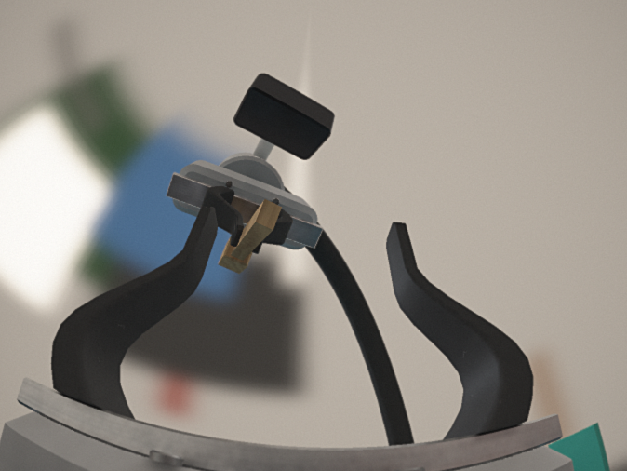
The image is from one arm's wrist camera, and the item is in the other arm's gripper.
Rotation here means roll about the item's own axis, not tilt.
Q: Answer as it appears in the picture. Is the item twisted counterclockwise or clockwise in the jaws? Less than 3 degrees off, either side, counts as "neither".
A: clockwise

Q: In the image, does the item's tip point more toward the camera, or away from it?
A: toward
